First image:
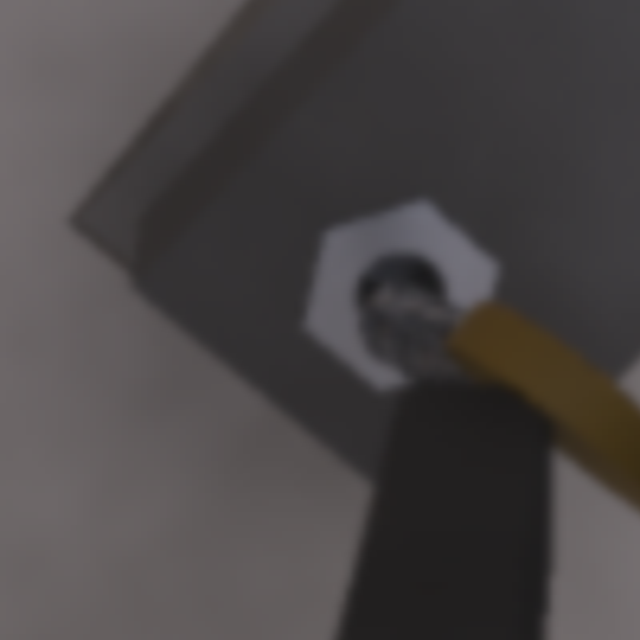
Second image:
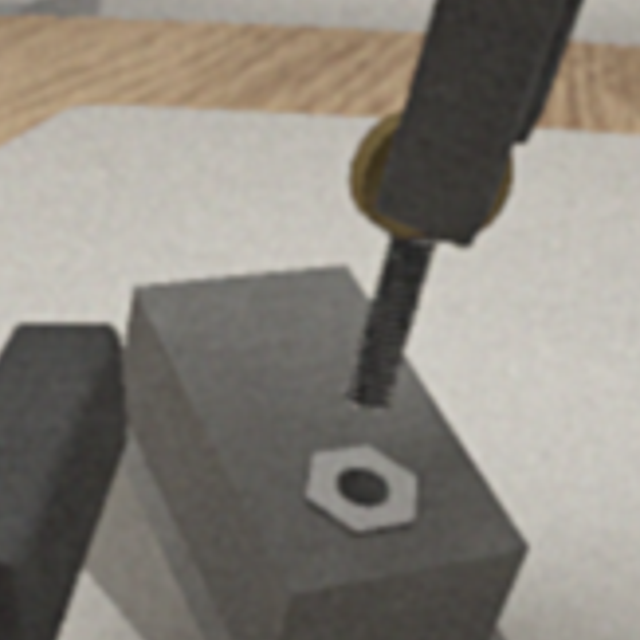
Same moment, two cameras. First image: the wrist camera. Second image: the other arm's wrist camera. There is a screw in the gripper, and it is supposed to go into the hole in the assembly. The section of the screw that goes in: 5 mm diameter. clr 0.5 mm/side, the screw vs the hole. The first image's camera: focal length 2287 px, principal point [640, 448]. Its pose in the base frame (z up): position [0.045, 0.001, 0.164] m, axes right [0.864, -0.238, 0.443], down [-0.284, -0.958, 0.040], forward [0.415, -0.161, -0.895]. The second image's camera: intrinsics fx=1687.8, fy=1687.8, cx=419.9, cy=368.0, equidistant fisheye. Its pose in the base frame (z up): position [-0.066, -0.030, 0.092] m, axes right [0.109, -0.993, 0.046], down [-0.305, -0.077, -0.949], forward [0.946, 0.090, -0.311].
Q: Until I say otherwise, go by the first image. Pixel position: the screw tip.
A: [395, 323]
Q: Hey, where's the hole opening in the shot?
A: [401, 296]
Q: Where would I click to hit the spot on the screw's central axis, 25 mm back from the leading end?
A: [604, 430]
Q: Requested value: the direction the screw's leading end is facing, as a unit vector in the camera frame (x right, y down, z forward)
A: [-0.50, -0.26, 0.83]
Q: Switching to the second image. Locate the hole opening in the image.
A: [362, 487]
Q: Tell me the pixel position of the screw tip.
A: [365, 402]
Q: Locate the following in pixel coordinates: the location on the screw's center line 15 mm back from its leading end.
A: [407, 260]
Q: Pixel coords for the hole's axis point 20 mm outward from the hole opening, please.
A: [409, 340]
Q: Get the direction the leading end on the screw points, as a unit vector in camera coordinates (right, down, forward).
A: [-0.28, 0.91, 0.31]
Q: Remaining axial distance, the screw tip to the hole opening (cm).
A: 1.17 cm
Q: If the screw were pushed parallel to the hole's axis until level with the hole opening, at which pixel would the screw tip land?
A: [340, 485]
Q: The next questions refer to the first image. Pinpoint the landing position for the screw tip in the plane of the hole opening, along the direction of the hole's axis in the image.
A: [381, 265]
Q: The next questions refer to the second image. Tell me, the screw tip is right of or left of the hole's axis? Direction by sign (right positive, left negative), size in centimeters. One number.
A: -0.23
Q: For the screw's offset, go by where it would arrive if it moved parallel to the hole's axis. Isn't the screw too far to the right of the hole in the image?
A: No
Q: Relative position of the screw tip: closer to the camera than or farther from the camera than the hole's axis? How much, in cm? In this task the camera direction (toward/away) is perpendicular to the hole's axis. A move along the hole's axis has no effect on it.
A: Closer, 0.08 cm
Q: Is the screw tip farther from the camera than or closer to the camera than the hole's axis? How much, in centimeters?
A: Closer, 0.08 cm
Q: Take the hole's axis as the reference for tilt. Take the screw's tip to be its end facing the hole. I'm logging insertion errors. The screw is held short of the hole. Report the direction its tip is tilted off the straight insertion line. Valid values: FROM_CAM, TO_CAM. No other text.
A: TO_CAM
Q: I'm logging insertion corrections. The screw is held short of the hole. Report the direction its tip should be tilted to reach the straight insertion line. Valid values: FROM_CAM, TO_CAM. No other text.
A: FROM_CAM
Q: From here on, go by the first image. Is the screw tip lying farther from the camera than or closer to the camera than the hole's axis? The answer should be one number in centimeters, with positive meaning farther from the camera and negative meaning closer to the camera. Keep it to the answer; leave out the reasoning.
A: -0.23
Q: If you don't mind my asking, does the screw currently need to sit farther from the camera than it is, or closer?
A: farther
